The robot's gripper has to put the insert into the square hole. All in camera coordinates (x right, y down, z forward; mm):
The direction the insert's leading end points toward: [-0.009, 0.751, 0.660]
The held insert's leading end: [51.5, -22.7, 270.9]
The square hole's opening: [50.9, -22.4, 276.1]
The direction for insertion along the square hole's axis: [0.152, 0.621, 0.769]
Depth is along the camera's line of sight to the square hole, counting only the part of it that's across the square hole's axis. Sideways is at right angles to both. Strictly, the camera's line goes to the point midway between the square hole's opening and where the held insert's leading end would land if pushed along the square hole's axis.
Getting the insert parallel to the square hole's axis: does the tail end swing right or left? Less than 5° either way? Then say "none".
left

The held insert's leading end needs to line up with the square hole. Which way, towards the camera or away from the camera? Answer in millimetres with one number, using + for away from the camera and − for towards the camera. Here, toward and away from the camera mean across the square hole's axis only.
2.9

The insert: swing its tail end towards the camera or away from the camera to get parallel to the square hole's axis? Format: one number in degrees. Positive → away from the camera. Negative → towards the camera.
-11

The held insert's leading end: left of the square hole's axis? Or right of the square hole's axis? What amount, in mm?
1.6 mm right
